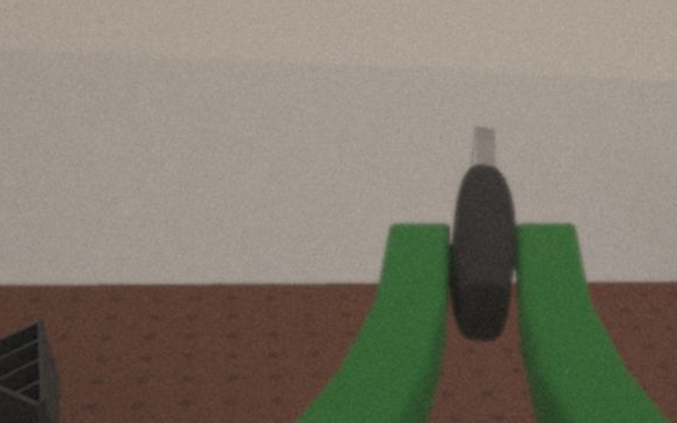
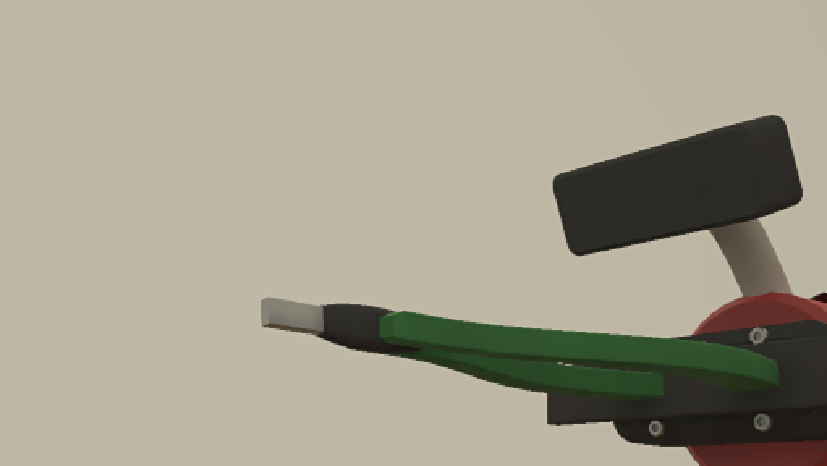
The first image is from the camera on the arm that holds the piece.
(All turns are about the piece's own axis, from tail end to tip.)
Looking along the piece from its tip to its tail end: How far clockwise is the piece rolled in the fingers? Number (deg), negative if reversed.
-6.1
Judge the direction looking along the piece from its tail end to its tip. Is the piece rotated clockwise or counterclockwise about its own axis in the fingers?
clockwise
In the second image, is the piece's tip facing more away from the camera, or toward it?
toward
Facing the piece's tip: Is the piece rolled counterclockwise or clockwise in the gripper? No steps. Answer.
counterclockwise
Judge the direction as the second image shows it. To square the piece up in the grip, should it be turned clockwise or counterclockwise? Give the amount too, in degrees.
clockwise, 6.1°
